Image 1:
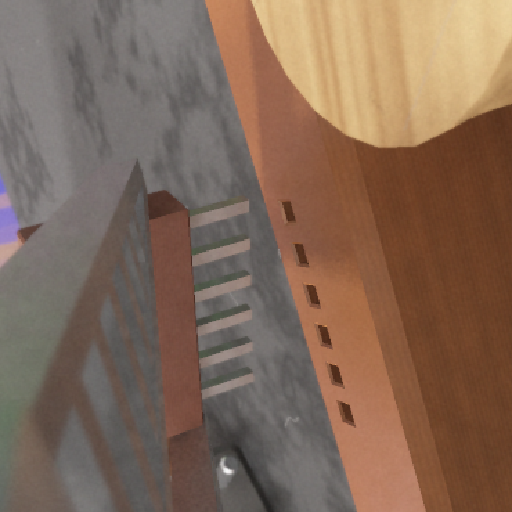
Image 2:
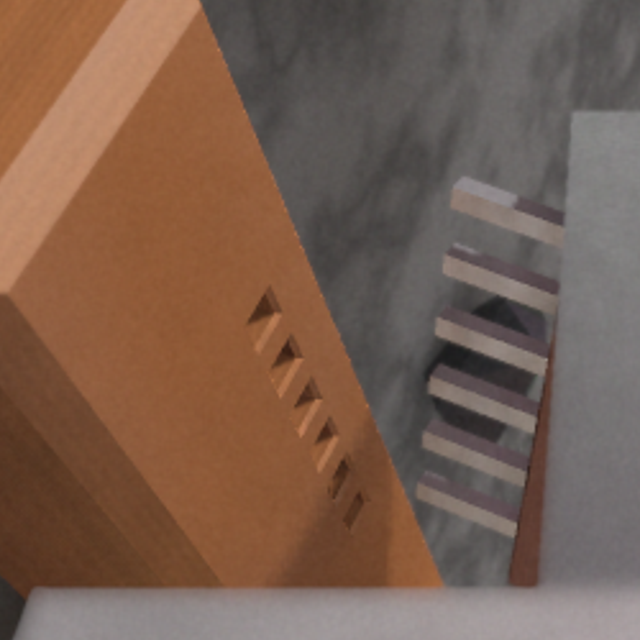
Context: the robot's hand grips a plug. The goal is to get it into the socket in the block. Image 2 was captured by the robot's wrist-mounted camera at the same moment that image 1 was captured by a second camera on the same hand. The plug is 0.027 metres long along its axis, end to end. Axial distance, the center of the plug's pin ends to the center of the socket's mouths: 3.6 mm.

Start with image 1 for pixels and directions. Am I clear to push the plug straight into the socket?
No. Tilt the plug's rear end 4.3 degrees toward the bottom of the picture and 2.1 degrees further from the camera, pivoting on its leading end. Roll it 23.8 degrees anticlockwise, as seen from its rear end. Move the plug 6 mm toward the bottom of the picture and 8 mm nearer to the camera. Then push it straight in.
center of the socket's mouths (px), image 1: (317,315)
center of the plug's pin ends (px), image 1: (248,294)
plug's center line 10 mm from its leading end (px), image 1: (176,317)
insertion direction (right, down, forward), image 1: [0.90, -0.37, 0.22]
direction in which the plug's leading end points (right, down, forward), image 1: [0.92, -0.29, 0.25]
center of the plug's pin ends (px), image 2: (437,349)
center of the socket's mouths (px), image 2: (315,426)
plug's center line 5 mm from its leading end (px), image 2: (504,375)
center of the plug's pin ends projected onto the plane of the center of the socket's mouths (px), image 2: (389,334)
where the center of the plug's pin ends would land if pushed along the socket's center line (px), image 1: (273,284)
